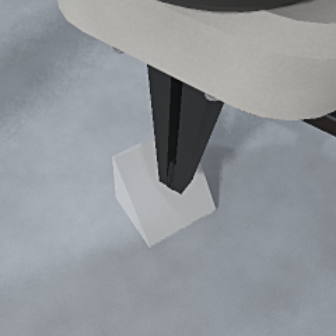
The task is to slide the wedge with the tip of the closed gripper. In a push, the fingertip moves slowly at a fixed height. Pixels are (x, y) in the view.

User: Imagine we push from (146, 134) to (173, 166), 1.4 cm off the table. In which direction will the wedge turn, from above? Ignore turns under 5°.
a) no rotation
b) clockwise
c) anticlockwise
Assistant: b
